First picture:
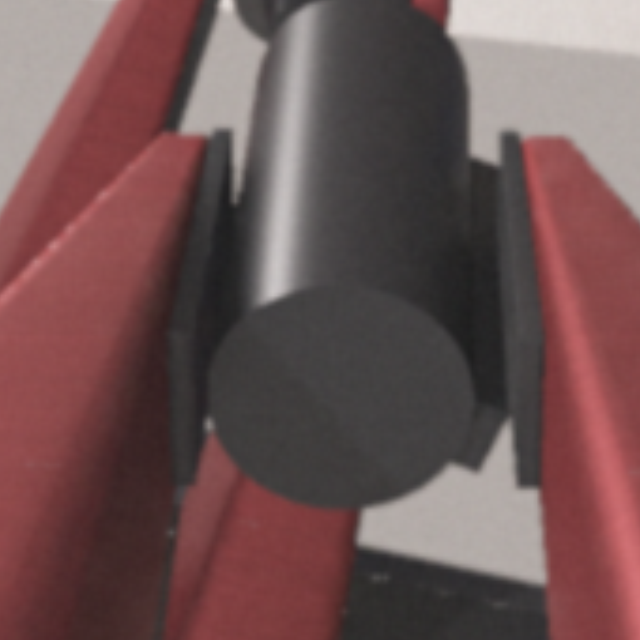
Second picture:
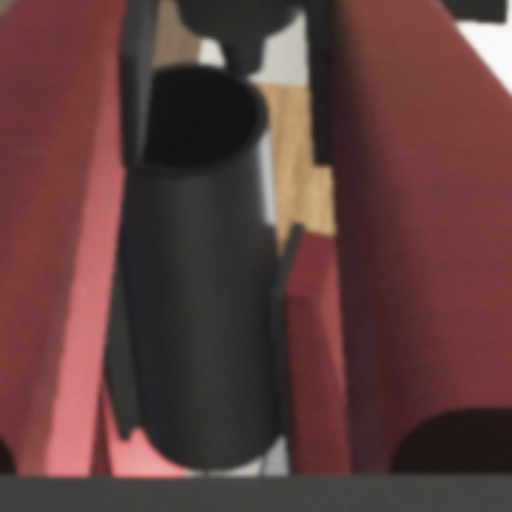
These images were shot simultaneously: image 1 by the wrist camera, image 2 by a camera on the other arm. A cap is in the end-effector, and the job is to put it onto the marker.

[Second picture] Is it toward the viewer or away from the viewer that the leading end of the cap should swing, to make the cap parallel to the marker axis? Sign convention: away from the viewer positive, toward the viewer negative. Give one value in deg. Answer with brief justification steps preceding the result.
Leading end at (185, 115)
30 mm back along its center line: (205, 322)
If it were straight, that would be at (209, 338)
The difference has a component of 15.6 px away from the viewer
At about 6.68 px/mm, that's 15.6 / 6.68 = 2.3 mm
Its rear end leans asin(2.3 / 30) = 4° that way, so its leading end points toward the viewer
So: 4
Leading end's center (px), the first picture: (363, 88)
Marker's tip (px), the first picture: (293, 30)
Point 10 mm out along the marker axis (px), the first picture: (280, 92)
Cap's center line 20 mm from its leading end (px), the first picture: (354, 211)
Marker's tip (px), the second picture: (245, 65)
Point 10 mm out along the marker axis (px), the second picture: (252, 145)
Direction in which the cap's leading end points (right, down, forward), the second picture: [-0.05, -0.83, -0.55]
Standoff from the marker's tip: 5.8 mm
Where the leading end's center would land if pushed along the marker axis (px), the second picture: (179, 69)
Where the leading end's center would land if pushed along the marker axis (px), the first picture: (368, 53)
